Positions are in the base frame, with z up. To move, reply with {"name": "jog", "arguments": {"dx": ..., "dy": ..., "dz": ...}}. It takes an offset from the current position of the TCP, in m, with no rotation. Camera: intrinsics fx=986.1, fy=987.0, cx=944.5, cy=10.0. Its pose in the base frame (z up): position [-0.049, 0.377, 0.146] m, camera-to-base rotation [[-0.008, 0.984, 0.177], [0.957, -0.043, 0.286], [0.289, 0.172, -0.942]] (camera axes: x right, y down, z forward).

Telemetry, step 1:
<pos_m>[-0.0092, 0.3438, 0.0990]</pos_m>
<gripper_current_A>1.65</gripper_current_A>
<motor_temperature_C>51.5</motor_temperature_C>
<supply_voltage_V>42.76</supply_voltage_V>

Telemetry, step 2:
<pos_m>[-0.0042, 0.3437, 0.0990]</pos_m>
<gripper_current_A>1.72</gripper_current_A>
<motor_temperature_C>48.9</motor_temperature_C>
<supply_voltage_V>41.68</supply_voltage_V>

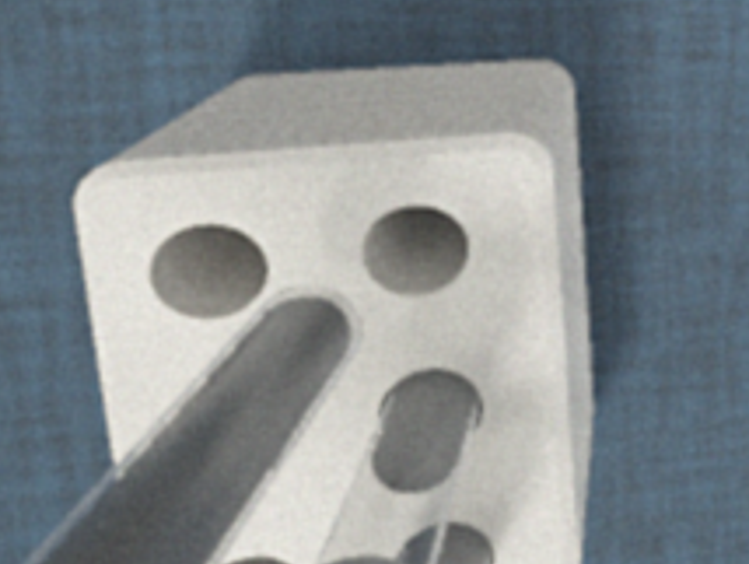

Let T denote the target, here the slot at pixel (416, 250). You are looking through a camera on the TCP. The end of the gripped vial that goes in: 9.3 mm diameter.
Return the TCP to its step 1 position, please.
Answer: {"name": "jog", "arguments": {"dx": -0.0050, "dy": 0.0001, "dz": 0.0000}}
